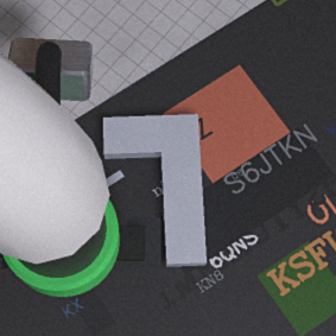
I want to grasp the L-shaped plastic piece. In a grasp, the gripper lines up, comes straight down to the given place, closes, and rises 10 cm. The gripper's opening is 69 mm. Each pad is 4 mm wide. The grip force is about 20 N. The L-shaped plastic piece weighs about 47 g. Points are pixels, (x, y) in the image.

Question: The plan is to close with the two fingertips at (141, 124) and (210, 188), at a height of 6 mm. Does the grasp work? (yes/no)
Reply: no
